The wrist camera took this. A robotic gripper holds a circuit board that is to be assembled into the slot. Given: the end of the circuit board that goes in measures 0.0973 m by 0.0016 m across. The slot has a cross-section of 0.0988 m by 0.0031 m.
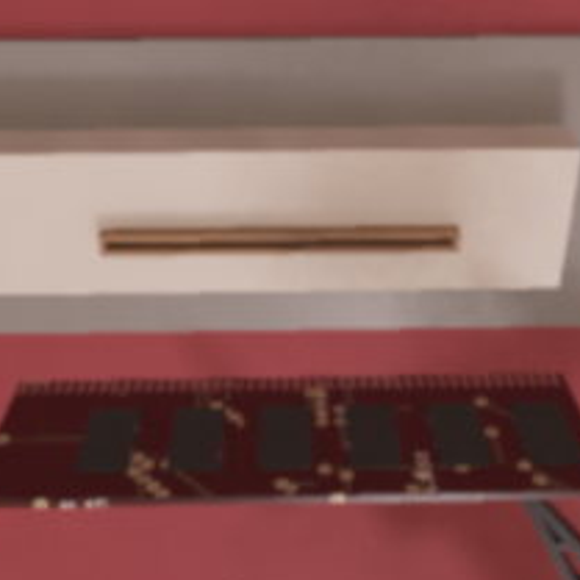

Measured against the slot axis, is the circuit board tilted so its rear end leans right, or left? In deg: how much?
0 degrees

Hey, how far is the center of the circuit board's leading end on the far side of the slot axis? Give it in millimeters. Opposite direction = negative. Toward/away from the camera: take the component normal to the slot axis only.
-21.9

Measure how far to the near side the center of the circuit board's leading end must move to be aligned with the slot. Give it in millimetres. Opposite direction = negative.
-21.9

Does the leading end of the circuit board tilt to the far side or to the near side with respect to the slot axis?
Far side

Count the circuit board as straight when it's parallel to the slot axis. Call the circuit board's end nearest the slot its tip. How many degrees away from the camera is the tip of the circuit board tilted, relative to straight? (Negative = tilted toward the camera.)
4°

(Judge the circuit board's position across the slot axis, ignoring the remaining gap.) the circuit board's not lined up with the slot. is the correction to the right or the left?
to the left
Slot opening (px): (279, 244)
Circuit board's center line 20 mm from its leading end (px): (293, 454)
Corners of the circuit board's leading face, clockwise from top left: (34, 379), (547, 372), (546, 379), (36, 387)
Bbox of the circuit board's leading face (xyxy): [34, 372, 547, 387]
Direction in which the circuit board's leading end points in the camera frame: [-0.02, -0.42, 0.91]
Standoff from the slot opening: 86.9 mm
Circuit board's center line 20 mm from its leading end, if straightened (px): (293, 460)
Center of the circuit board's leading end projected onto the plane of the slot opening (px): (290, 174)
